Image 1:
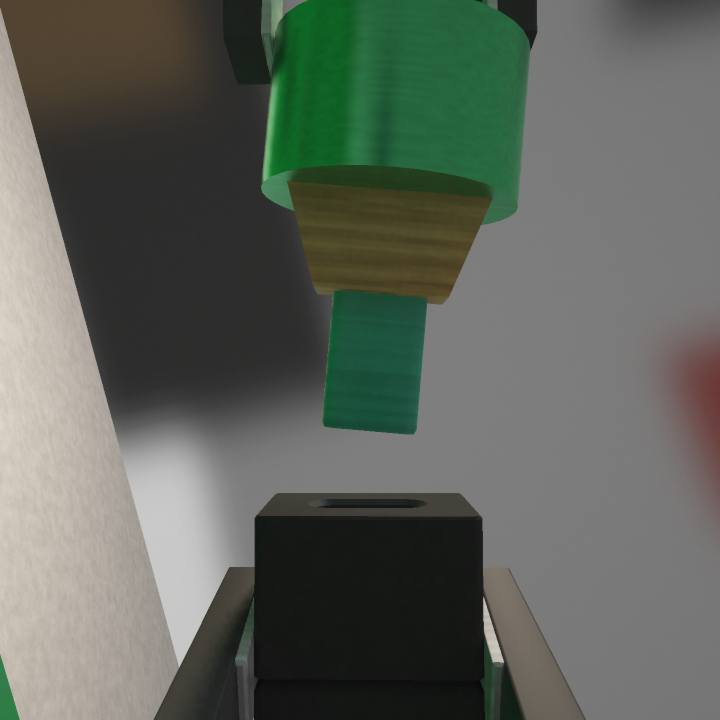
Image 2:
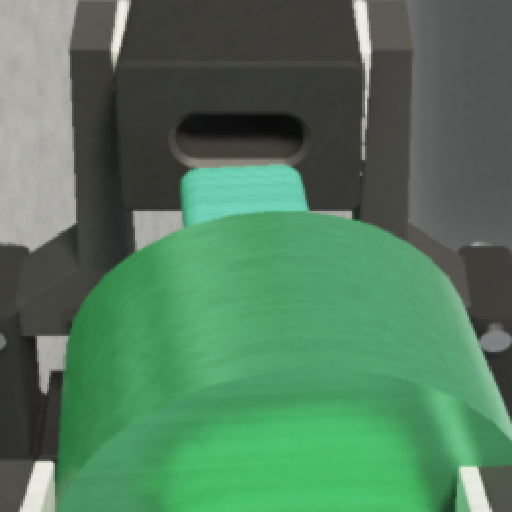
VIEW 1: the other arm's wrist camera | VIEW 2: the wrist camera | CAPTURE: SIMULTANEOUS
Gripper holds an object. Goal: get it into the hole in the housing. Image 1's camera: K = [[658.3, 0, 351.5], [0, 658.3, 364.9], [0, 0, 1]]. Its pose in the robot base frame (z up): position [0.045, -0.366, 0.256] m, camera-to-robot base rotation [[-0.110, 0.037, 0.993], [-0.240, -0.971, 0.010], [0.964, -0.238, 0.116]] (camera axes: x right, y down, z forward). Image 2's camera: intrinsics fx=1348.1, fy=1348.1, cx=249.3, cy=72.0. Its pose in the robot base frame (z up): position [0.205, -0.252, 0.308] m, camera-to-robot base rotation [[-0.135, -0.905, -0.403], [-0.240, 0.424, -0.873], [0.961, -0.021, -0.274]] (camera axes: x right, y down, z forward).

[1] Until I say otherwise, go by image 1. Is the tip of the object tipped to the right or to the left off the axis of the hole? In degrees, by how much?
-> left, 5 degrees
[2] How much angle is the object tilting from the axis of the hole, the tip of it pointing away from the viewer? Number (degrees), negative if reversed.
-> 0
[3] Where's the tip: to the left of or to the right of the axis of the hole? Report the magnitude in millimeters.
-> right, 0.2 mm
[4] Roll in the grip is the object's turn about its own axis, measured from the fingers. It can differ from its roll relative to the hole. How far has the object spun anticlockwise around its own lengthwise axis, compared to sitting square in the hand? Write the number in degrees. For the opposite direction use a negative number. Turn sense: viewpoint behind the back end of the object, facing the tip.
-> 0
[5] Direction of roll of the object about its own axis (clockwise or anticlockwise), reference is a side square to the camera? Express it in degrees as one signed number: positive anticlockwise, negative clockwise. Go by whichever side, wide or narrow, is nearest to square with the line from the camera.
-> 0
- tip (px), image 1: x=368, y=430
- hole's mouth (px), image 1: x=367, y=503
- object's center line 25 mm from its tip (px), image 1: x=384, y=250
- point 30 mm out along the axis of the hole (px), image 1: x=366, y=286
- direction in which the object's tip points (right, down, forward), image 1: [-0.09, 1.00, -0.03]
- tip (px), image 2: x=240, y=181
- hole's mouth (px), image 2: x=239, y=139
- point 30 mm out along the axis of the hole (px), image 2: x=236, y=282
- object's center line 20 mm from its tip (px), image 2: x=257, y=283
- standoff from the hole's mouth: 10.0 mm
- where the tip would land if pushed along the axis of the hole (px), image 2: x=241, y=140
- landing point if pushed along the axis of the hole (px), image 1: x=369, y=503
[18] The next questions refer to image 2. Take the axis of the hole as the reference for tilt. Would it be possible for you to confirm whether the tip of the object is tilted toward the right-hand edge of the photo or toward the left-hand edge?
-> It is tilted toward the left-hand edge.
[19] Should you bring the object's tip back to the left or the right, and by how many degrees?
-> The right, 5°
